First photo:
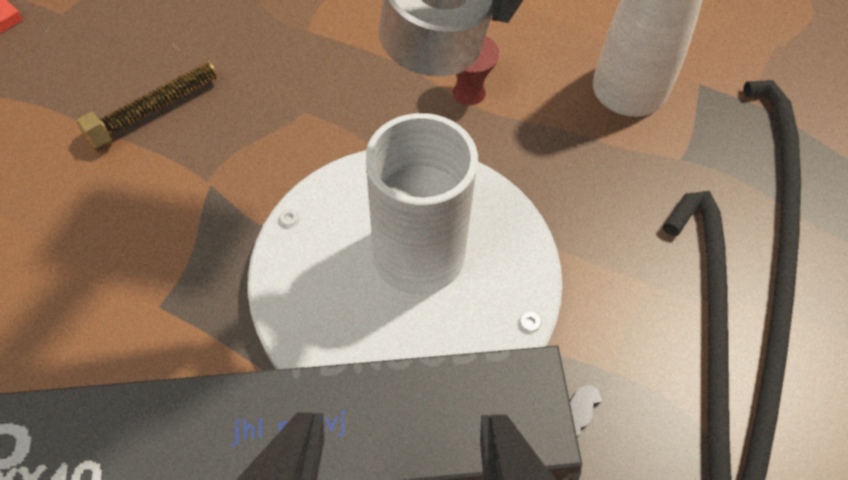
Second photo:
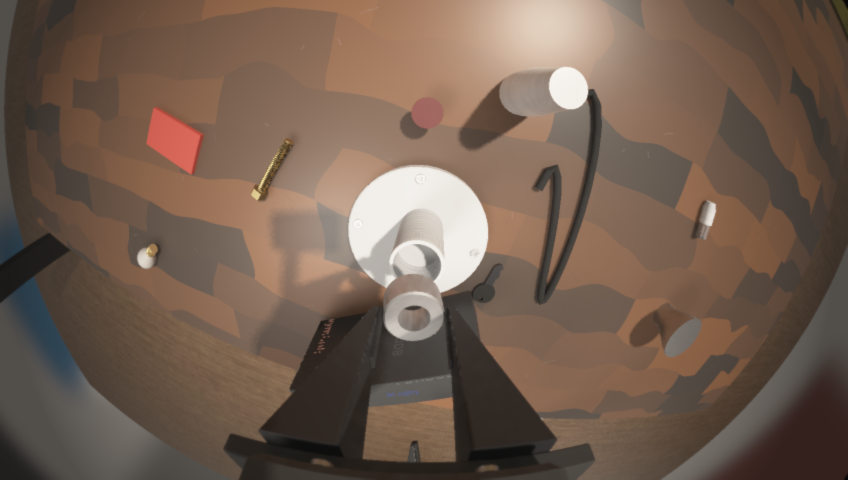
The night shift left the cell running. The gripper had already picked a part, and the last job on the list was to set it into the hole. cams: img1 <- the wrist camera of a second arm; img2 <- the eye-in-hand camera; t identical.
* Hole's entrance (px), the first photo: (421, 156)
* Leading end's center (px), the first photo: (430, 37)
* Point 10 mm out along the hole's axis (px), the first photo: (422, 134)
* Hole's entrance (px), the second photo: (416, 265)
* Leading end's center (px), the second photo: (412, 298)
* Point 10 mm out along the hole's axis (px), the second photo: (415, 275)
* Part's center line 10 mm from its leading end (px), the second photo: (413, 311)
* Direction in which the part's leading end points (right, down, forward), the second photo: [-0.08, -0.39, 0.92]
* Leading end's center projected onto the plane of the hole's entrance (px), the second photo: (417, 256)
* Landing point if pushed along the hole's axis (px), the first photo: (426, 139)

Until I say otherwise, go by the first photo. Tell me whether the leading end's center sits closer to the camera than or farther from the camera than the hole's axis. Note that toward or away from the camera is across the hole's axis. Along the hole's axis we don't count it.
Farther

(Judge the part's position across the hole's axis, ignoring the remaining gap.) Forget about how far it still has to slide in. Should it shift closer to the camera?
Yes

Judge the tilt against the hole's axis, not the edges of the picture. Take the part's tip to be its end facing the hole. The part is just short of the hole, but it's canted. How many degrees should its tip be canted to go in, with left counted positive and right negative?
-8°

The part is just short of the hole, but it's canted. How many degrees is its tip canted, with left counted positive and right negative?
+8°
